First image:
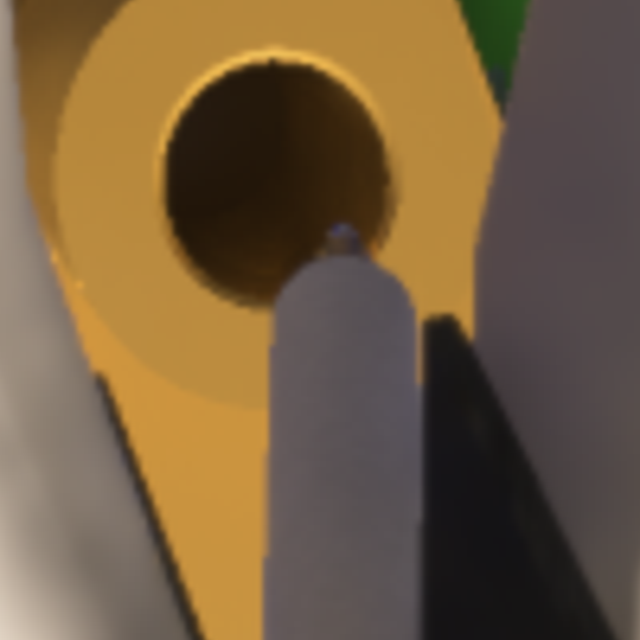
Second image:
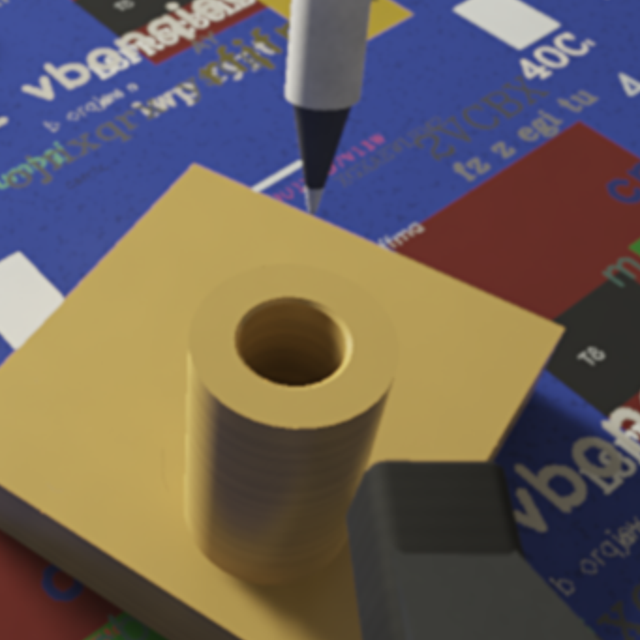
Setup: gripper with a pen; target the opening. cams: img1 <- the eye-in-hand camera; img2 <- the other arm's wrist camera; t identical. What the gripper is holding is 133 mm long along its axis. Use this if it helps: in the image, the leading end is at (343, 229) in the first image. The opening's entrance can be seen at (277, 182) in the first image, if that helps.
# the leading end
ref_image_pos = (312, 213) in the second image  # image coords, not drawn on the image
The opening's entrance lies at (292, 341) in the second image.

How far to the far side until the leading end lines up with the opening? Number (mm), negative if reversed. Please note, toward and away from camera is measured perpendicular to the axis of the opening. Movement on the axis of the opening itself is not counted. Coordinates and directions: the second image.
0
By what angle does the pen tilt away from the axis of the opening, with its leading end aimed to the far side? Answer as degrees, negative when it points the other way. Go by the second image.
-16
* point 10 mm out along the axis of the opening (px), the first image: (303, 201)
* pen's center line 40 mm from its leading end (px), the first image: (346, 548)
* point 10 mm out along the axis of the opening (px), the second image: (300, 291)
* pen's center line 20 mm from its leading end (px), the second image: (328, 37)
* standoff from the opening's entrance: 24 mm
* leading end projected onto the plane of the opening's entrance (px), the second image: (292, 341)
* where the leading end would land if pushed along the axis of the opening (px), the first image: (279, 182)
